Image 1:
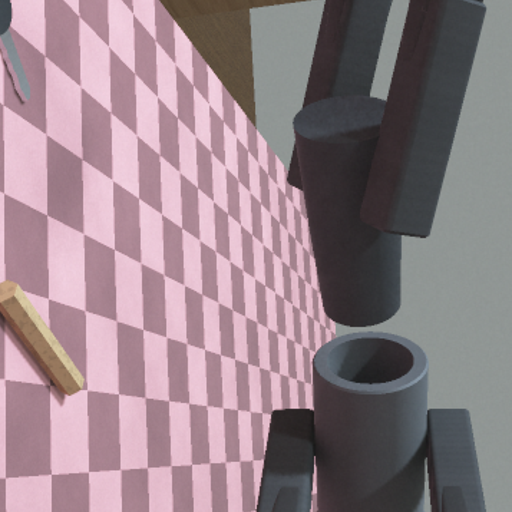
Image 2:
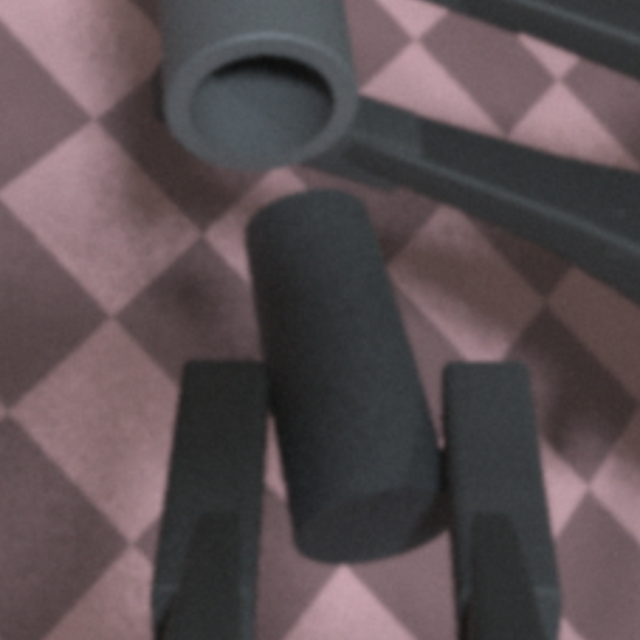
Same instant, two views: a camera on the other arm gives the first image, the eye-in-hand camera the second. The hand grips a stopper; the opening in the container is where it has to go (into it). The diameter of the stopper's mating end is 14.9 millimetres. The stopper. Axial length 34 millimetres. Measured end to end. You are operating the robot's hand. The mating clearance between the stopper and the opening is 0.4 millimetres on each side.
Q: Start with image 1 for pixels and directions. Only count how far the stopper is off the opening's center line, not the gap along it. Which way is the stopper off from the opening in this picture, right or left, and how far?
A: Left, 1.4 mm

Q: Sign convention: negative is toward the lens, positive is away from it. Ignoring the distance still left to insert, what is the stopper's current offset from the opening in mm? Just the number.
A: -4.7

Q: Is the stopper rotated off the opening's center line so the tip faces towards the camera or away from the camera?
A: away

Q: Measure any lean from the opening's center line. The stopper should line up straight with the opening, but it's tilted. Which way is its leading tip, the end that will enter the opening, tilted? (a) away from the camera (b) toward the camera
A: a
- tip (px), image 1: (361, 302)
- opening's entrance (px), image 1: (370, 359)
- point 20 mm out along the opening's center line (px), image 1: (370, 260)
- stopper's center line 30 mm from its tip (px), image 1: (348, 144)
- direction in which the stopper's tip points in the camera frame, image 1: [0.07, 0.81, 0.59]
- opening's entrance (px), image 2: (262, 107)
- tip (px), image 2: (305, 226)
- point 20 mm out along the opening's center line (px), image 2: (277, 248)
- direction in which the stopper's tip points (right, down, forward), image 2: [-0.19, -0.79, 0.58]
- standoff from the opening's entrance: 14.3 mm
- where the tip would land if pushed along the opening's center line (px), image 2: (294, 127)
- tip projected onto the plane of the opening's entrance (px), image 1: (362, 373)
